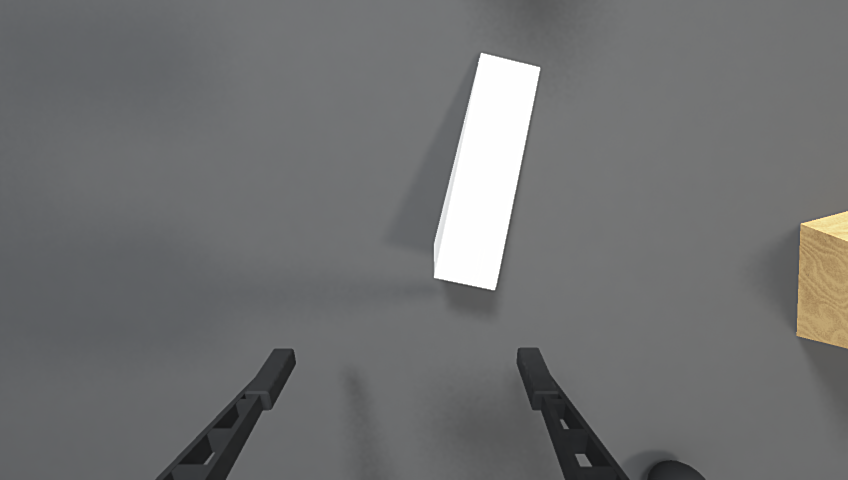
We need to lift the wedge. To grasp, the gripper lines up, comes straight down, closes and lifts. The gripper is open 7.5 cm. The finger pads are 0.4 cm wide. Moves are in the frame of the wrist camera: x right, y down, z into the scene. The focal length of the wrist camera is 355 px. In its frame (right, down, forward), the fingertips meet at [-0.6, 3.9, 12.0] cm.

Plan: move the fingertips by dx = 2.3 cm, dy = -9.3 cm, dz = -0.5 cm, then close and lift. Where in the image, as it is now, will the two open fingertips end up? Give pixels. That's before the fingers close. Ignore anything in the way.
[359, 76] and [590, 70]

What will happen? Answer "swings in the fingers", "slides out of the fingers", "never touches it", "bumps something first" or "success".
never touches it
